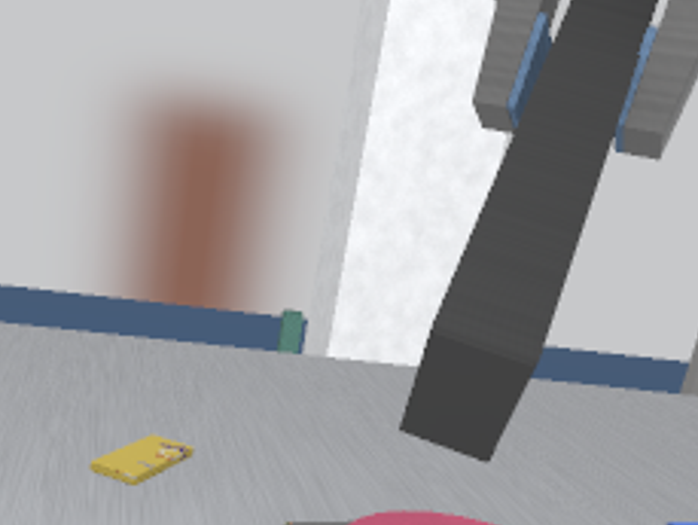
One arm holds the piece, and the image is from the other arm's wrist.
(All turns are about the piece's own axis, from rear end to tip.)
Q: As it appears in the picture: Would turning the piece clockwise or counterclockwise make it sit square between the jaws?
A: counterclockwise

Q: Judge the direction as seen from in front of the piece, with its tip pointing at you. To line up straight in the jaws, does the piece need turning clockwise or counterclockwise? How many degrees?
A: 10° counterclockwise
